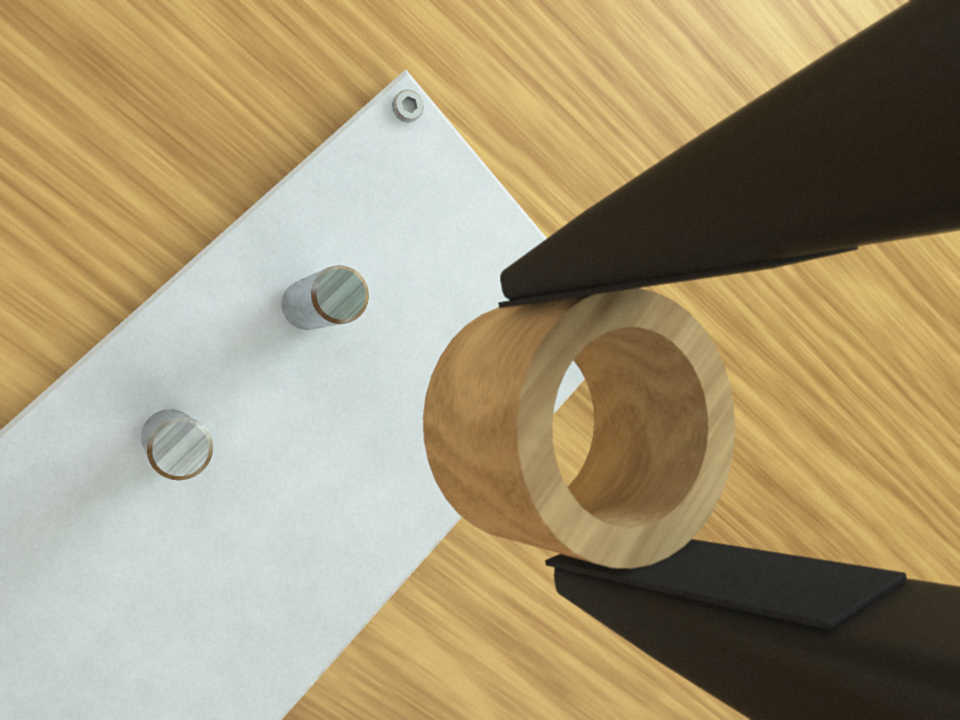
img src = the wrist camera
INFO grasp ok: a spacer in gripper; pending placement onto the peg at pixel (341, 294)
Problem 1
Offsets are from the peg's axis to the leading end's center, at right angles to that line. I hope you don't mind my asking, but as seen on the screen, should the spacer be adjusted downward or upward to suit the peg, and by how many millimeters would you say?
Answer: Upward, 19 mm
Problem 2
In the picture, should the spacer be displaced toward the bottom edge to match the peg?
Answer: No
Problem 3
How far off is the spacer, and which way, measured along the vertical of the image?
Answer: 19 mm toward the bottom
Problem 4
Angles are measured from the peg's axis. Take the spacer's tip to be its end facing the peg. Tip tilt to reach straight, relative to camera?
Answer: 8° away from the camera.
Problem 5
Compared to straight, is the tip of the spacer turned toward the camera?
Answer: Yes
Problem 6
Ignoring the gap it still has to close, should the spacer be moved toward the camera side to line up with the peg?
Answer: Yes
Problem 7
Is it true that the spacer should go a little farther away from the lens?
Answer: No
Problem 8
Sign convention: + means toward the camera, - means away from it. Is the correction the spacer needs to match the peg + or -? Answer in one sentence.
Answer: The correction is +.
